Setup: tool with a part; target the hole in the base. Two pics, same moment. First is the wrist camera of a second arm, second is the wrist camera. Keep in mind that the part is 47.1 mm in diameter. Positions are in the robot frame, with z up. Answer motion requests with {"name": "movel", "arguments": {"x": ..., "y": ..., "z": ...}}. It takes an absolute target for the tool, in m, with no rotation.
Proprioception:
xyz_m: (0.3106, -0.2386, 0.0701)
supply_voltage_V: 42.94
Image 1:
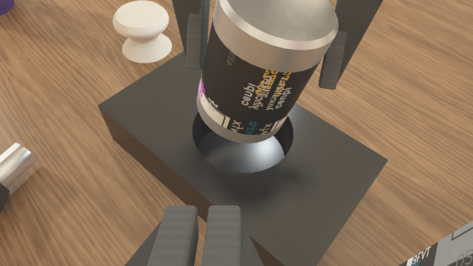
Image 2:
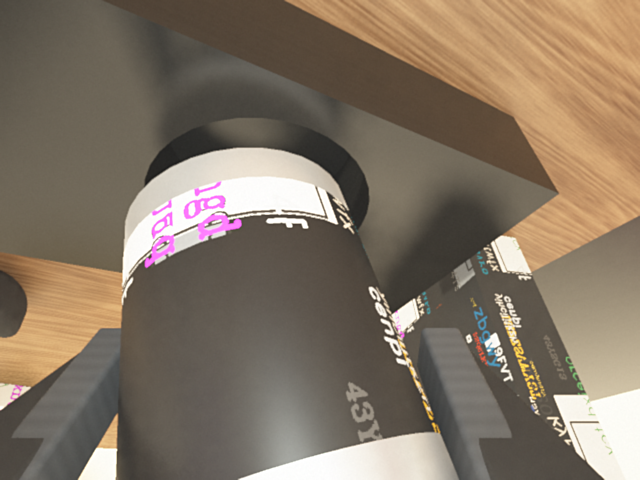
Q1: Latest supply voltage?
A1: 42.94 V

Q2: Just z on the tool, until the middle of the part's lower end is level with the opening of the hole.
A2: {"name": "movel", "arguments": {"x": 0.3106, "y": -0.2386, "z": 0.0604}}
